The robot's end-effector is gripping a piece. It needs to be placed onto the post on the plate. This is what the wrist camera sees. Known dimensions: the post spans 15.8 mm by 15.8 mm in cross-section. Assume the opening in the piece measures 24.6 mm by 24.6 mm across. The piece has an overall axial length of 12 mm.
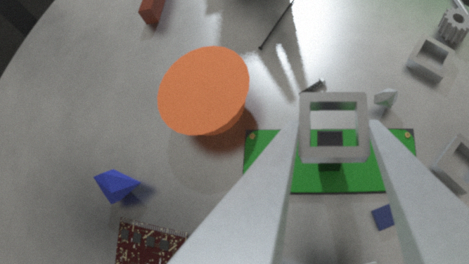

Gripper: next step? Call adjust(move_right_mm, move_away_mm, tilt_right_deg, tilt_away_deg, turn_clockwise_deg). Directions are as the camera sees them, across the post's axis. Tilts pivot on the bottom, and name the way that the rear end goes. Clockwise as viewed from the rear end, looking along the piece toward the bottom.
adjust(-1.2, -0.6, 0, 0, 0)
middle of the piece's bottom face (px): [333, 131]
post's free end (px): [330, 142]
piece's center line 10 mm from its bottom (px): [333, 124]
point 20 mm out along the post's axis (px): [331, 130]
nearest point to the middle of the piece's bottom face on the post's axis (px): [330, 132]
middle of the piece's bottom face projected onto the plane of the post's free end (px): [332, 141]
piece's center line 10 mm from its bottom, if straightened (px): [333, 124]
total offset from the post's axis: 0.0013 m
